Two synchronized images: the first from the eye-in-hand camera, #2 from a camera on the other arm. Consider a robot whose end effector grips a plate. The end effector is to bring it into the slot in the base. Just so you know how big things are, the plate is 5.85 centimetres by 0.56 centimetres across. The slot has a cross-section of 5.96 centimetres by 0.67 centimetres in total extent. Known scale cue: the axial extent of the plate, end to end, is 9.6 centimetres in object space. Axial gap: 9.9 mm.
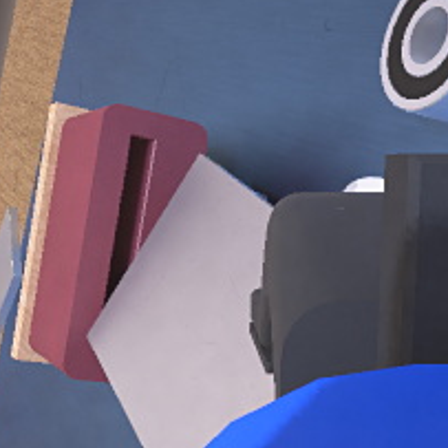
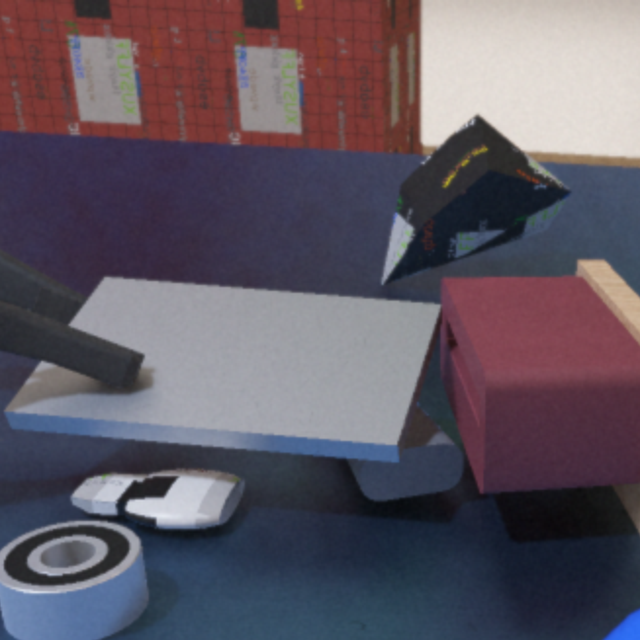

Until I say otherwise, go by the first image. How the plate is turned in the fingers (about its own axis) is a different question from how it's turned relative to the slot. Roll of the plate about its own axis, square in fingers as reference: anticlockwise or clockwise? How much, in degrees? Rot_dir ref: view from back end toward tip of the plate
clockwise, 28 deg
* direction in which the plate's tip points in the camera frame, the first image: [-0.34, -0.43, 0.84]
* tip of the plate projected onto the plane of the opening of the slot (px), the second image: [460, 376]
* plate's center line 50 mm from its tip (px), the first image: [218, 335]
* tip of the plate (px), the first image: [149, 251]
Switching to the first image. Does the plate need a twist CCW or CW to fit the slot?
It needs a 17° twist CCW.
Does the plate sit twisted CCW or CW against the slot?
It sits twisted 17° CW.
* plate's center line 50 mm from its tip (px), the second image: [231, 361]
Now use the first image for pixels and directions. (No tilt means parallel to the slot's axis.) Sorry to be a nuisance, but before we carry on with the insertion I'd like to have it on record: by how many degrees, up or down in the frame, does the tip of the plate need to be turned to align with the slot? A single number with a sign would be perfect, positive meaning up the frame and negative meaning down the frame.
-18°
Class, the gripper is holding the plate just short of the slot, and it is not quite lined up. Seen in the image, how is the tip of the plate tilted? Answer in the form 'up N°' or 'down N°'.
up 18°
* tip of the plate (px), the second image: [422, 377]
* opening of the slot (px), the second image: [460, 365]
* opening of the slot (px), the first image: [126, 244]
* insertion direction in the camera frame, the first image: [-0.41, -0.13, 0.90]
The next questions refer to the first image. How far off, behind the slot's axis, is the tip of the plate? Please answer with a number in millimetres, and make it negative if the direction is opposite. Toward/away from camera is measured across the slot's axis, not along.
3.3
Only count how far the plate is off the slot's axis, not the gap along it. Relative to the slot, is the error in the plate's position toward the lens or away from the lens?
Away from the lens
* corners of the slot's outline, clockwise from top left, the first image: [132, 135], [154, 140], [120, 350], [97, 348]
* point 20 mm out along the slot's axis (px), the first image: [152, 249]
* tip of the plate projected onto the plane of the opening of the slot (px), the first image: [136, 248]
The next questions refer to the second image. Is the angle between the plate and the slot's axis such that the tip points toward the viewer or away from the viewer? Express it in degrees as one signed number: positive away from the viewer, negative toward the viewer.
-17
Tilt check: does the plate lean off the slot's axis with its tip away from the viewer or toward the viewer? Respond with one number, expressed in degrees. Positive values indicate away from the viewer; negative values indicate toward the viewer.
-17
